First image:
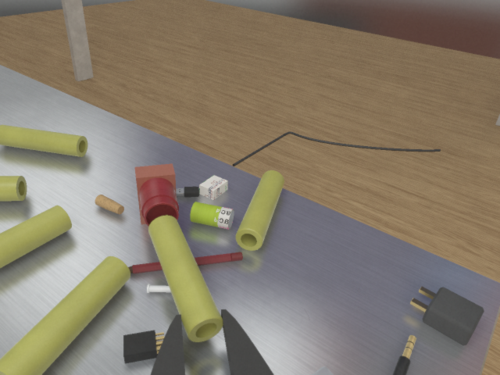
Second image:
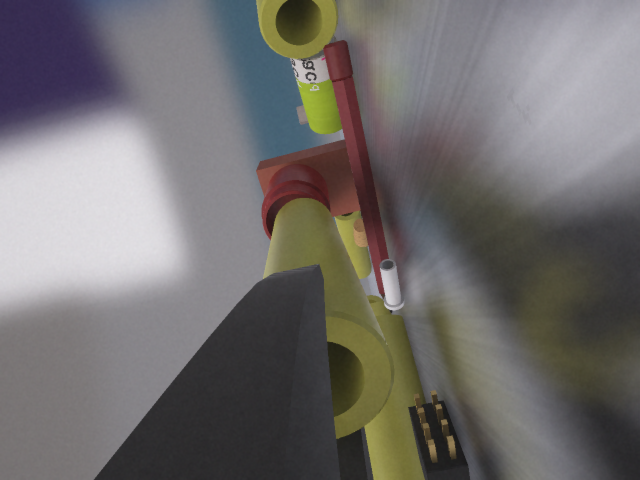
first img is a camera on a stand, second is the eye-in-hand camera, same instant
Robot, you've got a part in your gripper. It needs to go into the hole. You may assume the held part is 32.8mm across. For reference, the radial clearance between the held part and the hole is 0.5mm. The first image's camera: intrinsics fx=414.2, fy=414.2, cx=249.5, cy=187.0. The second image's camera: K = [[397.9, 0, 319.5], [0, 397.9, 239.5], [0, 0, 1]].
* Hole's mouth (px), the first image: (161,216)
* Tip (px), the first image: (163,227)
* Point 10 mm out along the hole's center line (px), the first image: (162,222)
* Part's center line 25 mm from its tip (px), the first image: (169,242)
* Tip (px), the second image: (304,227)
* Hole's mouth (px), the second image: (295,221)
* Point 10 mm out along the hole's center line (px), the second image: (294,228)
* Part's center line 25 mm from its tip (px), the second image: (305,239)
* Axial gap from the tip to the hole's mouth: 11 mm
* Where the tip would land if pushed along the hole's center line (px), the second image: (304,219)
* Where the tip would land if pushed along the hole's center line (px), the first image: (162,220)
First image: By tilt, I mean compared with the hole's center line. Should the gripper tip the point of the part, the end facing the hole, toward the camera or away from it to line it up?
Away from it
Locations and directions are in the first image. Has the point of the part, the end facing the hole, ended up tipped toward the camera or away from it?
Toward the camera
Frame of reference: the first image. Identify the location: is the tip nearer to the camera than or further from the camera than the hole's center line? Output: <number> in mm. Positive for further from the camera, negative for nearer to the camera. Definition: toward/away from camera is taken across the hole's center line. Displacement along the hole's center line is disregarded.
+5
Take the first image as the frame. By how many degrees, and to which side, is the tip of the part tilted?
8° to the left
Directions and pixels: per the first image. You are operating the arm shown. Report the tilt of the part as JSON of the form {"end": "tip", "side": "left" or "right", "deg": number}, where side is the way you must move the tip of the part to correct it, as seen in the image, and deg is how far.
{"end": "tip", "side": "right", "deg": 8}
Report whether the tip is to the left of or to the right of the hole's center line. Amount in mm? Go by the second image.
Right, 5 mm
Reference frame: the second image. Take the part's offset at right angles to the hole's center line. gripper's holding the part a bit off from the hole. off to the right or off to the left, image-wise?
to the right
